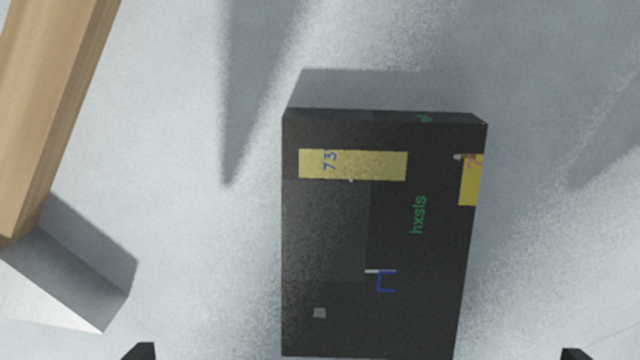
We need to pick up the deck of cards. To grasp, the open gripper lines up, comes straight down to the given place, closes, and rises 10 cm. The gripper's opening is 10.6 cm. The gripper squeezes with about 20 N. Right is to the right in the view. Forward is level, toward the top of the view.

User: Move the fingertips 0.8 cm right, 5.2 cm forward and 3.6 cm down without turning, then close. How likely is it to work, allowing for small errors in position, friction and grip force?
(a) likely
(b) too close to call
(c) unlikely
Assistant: a

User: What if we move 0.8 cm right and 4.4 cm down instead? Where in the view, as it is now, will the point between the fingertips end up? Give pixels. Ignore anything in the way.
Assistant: [372, 267]
